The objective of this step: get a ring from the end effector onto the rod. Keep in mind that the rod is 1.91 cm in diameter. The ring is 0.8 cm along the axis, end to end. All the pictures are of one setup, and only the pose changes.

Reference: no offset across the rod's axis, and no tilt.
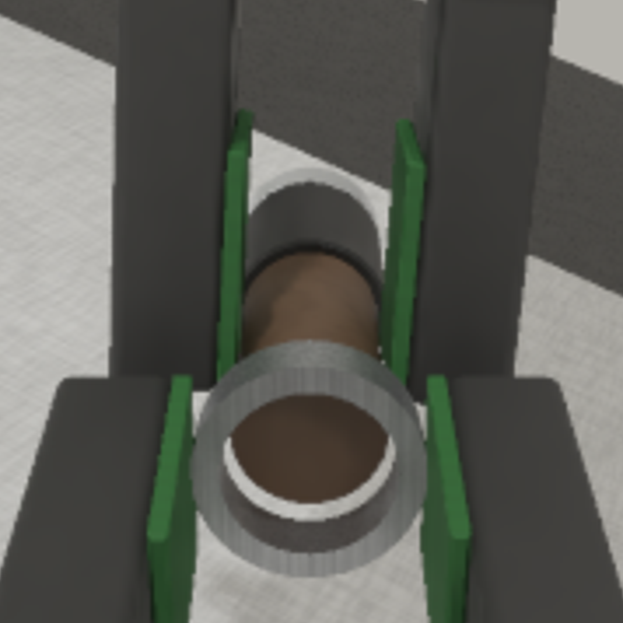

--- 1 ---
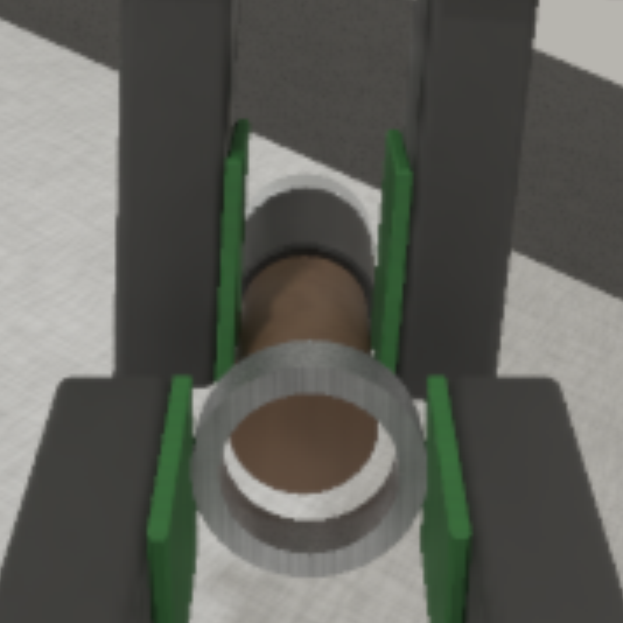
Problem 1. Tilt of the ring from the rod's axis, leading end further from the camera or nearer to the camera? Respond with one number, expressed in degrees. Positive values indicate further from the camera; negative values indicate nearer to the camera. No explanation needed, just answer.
0
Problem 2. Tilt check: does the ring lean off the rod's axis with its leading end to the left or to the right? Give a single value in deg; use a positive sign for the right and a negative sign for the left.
0
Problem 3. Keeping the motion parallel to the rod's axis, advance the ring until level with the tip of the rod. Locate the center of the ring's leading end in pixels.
(309, 401)
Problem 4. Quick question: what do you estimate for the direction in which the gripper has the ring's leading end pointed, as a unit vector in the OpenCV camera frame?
[-0.02, -0.35, 0.94]
